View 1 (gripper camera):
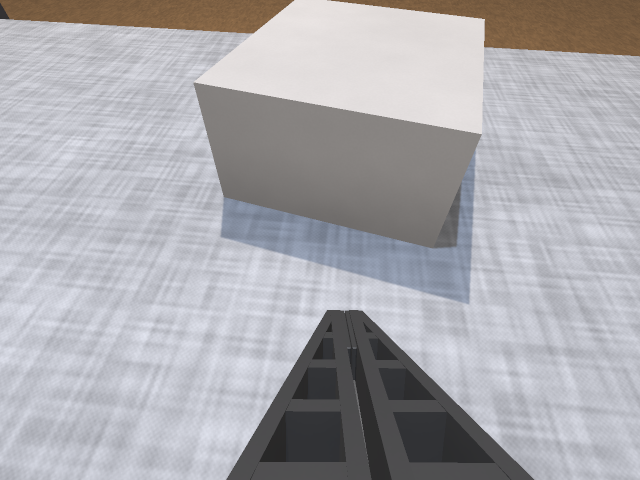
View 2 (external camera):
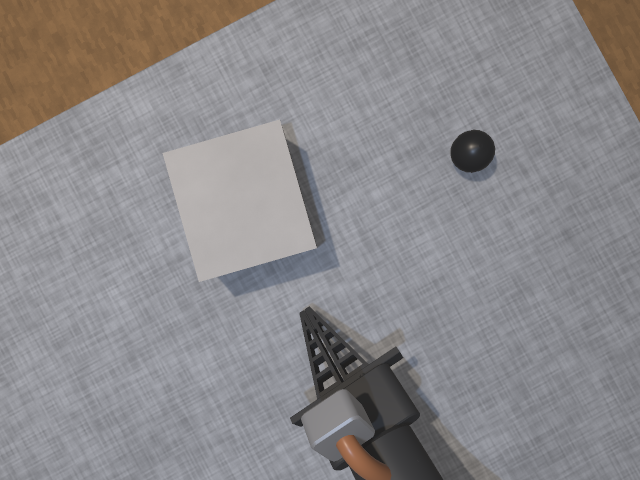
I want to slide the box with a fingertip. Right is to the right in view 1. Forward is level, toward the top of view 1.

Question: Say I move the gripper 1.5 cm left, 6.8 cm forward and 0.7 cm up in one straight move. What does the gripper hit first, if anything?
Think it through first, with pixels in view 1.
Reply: Path of the gripper's tip: [344, 323] to [304, 178]
Height above the table: 1.6 cm to 2.2 cm
After 6.3 cm, a finger hits the box at [321, 179].
Answer: The box
